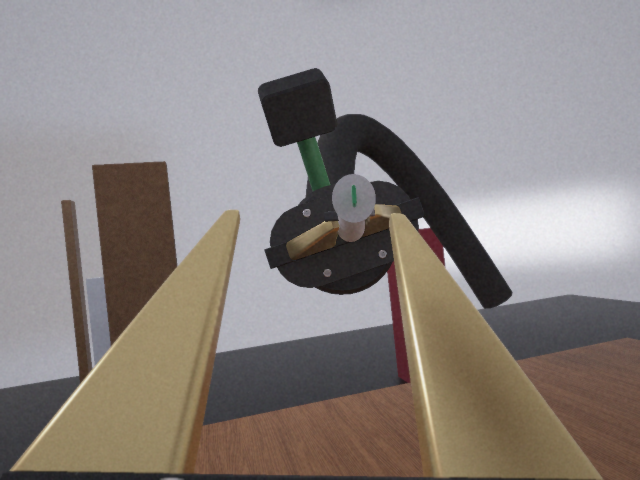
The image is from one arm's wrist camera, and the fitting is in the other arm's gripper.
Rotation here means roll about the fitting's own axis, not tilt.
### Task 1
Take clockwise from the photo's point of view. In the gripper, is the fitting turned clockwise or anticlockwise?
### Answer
clockwise
